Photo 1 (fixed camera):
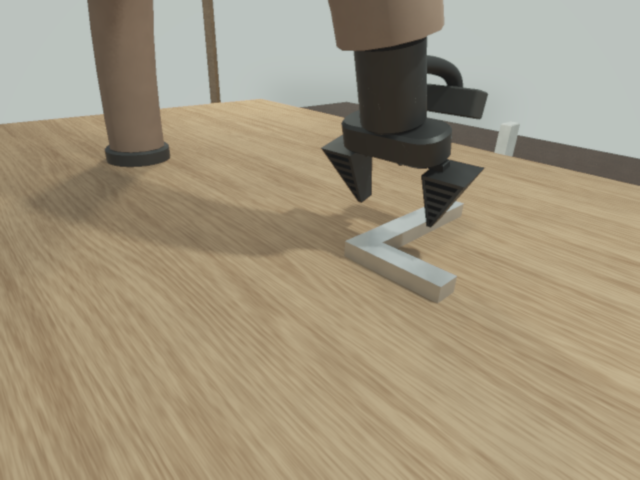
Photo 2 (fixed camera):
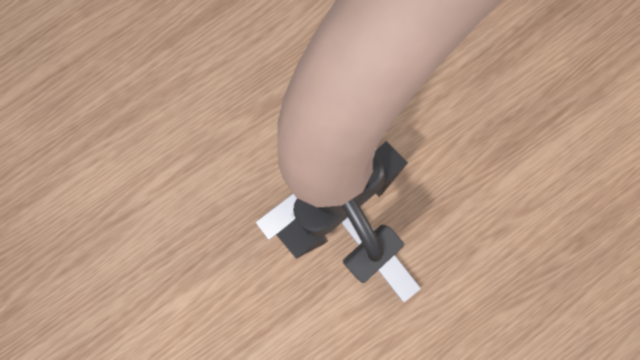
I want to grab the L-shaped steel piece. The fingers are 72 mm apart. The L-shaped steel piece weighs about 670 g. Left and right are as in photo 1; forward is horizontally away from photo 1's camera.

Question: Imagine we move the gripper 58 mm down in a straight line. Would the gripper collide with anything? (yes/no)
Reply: yes
